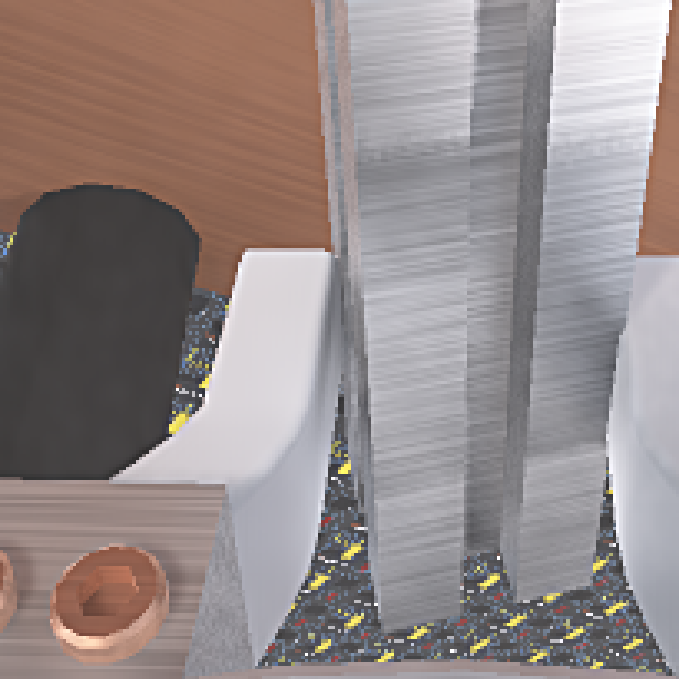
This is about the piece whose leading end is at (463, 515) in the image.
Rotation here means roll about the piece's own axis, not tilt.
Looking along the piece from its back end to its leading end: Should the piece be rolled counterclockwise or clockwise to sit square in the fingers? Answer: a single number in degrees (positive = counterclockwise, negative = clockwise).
-15

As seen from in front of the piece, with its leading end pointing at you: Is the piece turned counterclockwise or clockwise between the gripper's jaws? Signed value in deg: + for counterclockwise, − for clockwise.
-15

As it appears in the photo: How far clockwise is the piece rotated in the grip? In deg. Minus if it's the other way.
-15
